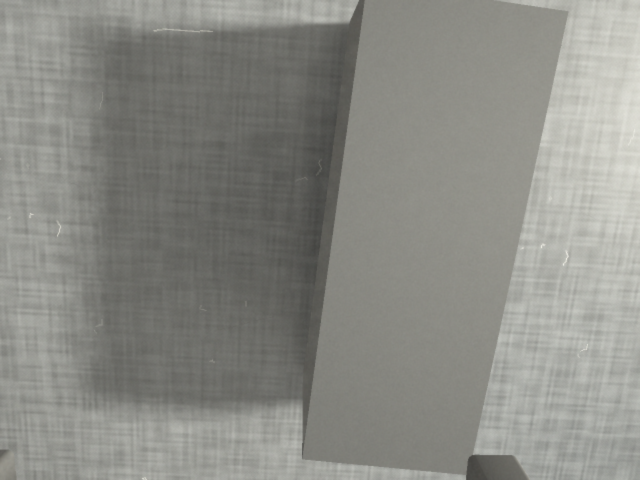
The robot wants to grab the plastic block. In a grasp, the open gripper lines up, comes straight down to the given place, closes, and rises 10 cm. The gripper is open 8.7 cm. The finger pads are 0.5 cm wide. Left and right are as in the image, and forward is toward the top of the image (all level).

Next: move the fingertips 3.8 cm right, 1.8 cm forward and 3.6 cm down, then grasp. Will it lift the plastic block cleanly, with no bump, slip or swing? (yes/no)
no
